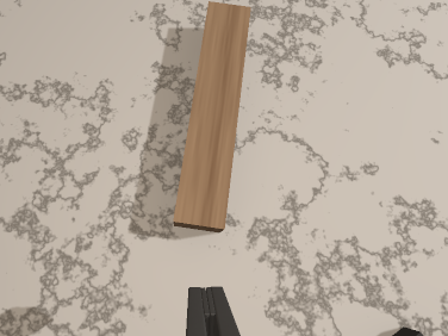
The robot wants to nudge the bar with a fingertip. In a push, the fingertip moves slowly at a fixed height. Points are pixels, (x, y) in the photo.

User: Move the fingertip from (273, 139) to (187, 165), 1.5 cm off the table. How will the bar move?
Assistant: It slides, and turns clockwise by about 20° (seen from above).
